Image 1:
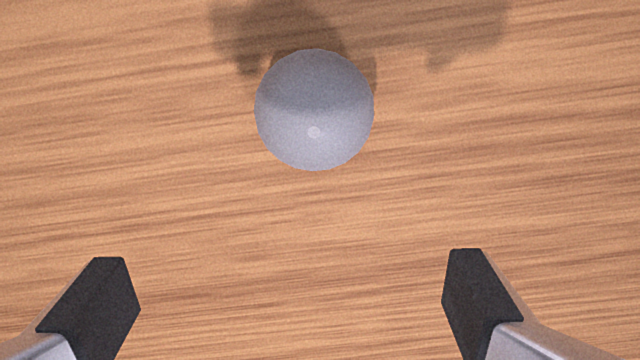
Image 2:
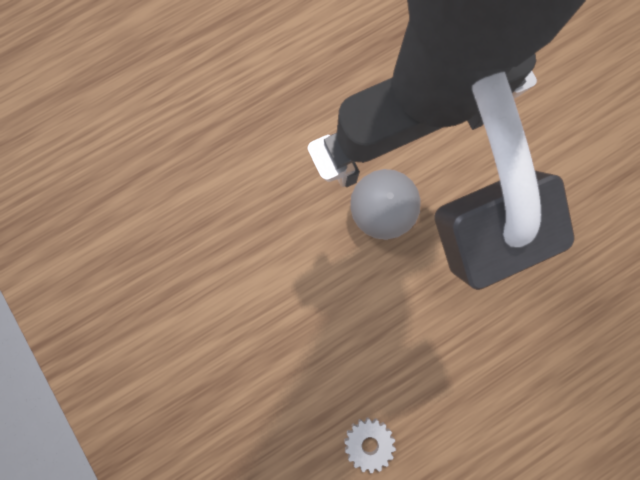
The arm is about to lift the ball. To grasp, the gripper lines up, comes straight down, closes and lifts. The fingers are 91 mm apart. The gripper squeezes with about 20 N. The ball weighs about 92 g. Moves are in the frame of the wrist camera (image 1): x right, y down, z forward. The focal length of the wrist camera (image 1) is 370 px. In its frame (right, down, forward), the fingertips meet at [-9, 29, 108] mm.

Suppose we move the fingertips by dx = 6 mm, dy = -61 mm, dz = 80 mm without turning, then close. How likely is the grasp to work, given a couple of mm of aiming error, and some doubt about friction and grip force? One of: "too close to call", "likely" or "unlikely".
too close to call

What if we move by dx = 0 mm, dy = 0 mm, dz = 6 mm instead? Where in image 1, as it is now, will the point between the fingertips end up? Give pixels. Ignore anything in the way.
[290, 275]

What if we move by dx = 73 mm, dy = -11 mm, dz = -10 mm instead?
[560, 247]

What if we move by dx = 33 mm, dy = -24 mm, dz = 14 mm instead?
[393, 196]

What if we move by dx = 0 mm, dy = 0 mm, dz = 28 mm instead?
[295, 260]

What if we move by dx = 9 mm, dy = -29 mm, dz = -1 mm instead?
[320, 183]

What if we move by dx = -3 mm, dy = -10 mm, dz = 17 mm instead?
[283, 238]

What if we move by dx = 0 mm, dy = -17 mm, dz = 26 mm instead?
[294, 213]
